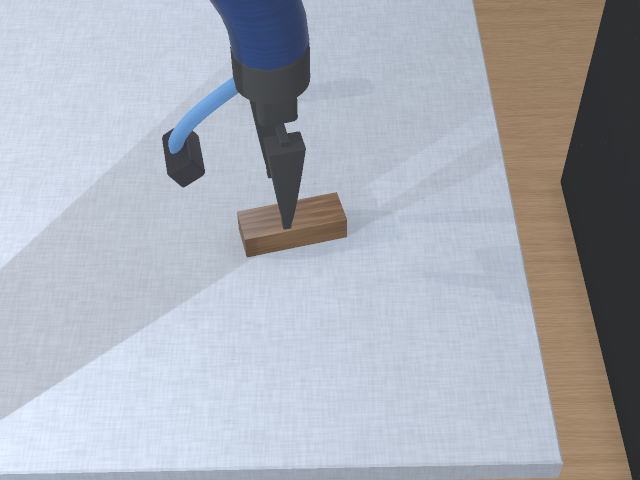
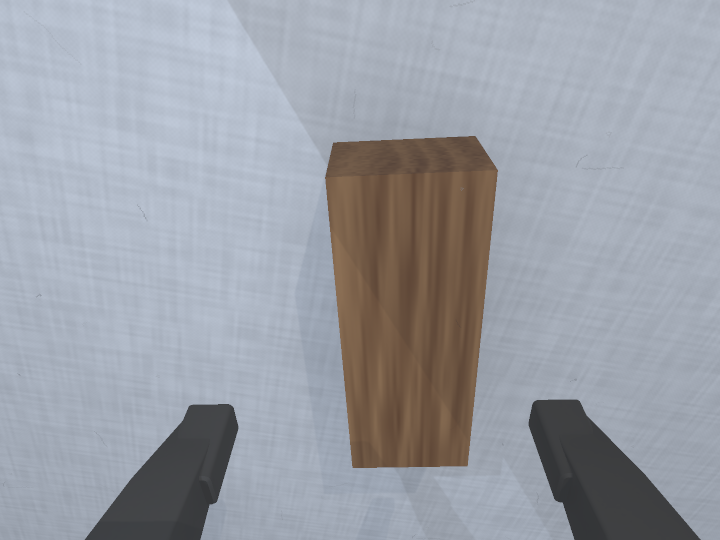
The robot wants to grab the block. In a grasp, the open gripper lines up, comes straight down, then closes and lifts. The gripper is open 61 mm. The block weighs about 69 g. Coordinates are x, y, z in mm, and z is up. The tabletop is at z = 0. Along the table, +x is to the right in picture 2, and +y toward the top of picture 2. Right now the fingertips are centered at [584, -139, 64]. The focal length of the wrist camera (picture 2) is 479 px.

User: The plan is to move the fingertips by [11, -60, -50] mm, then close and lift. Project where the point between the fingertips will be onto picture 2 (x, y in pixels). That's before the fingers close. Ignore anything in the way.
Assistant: [406, 421]

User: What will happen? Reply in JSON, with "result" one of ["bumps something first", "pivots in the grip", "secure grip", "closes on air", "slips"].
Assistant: {"result": "secure grip"}

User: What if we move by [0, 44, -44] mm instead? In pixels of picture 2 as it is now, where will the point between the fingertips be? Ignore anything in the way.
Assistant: [382, 143]

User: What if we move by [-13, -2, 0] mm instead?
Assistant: [318, 420]

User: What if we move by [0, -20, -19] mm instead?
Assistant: [378, 412]

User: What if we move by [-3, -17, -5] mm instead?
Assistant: [367, 450]

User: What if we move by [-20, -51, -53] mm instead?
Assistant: [319, 397]

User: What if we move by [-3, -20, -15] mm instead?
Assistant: [366, 423]
